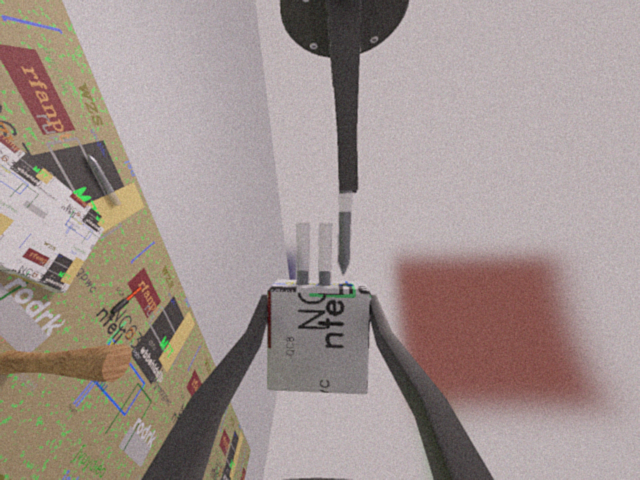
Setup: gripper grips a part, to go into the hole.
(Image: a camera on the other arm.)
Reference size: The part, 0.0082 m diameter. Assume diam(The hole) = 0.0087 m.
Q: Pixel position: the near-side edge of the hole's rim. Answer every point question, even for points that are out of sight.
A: (346, 286)
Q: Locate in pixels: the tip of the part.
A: (343, 275)
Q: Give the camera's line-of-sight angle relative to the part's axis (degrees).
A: 77
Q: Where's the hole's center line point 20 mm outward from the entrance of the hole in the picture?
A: (347, 252)
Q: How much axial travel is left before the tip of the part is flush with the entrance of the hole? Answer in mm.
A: 6.1 mm
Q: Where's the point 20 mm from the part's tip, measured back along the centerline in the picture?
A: (344, 242)
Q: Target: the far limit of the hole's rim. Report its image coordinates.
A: (346, 283)
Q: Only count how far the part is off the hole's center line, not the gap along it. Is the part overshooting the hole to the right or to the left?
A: left
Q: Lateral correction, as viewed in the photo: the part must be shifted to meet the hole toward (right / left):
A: Right
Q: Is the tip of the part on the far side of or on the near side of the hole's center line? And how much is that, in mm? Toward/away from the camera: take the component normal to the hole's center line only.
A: Unclear from this view: probably between 8.0 mm to the near side and 3.0 mm to the far side. I'd look again from closer, or from another side.
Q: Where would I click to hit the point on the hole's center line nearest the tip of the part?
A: (346, 275)
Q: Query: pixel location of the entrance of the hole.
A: (346, 284)
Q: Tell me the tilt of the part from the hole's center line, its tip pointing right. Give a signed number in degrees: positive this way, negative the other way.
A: 0
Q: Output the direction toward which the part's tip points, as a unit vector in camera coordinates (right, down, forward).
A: [-0.02, 1.00, 0.09]
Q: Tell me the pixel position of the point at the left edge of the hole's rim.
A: (339, 284)
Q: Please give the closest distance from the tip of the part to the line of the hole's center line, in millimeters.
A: 2.0
